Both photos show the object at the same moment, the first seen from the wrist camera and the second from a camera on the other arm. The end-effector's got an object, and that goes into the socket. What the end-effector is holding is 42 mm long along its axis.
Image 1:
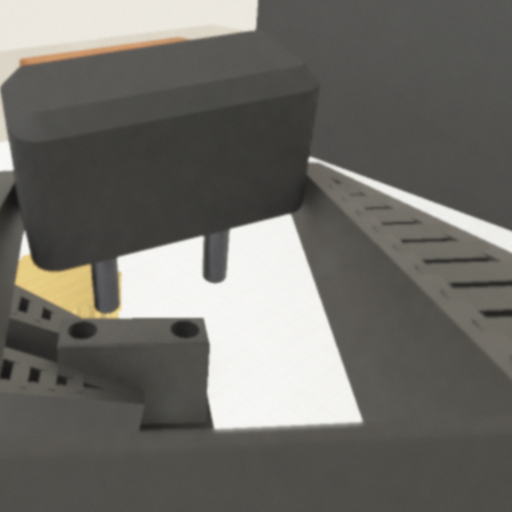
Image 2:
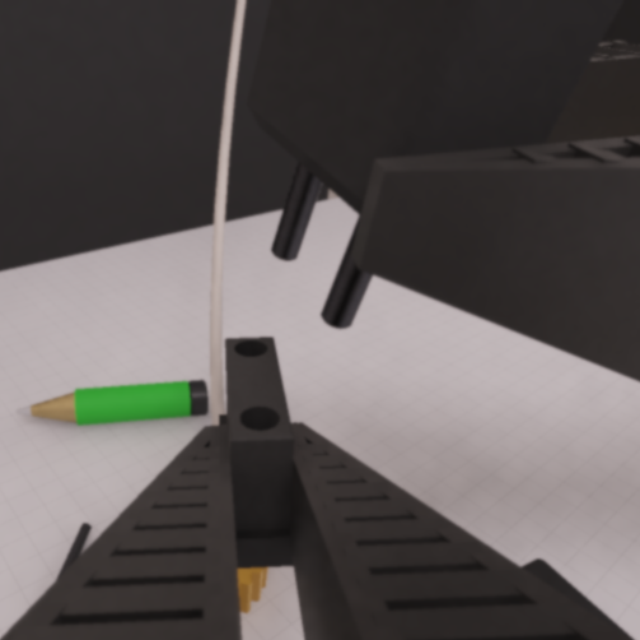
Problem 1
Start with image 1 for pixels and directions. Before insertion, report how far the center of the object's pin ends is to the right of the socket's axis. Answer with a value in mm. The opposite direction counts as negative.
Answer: 5
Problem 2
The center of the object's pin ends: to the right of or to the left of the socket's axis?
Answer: Right
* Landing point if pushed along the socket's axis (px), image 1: [159, 356]
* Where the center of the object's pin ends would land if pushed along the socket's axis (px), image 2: [302, 363]
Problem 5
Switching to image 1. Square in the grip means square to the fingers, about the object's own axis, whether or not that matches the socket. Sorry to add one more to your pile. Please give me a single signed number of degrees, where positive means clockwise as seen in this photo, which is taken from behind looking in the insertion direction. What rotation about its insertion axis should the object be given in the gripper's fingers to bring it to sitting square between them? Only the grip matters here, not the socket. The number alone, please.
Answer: 16
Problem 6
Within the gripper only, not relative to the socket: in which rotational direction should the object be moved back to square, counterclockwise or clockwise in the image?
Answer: Clockwise
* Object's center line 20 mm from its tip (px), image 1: [161, 196]
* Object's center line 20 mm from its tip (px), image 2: [358, 144]
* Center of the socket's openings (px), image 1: [133, 329]
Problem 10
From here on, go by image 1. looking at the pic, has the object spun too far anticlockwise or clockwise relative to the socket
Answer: anticlockwise
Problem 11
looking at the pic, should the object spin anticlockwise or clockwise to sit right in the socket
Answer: clockwise
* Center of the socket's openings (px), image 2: [254, 380]
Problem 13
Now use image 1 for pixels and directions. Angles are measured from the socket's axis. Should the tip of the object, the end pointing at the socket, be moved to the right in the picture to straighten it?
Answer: No
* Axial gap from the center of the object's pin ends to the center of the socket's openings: 13 mm
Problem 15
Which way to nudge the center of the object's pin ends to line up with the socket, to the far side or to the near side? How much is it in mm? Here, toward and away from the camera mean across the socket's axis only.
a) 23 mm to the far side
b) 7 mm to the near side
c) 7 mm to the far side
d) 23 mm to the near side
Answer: c
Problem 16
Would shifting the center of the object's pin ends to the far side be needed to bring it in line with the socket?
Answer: Yes
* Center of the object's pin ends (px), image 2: [306, 286]
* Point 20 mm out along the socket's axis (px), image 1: [135, 231]
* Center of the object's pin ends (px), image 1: [162, 290]
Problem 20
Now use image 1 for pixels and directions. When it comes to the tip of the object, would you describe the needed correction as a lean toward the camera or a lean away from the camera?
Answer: Toward
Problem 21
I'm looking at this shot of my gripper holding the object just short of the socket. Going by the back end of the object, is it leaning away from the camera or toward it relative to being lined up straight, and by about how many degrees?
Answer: Toward the camera, 15°
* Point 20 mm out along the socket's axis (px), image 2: [255, 251]
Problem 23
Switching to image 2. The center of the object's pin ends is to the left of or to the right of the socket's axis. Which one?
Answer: Right
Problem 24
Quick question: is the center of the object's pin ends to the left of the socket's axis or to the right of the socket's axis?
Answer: Right
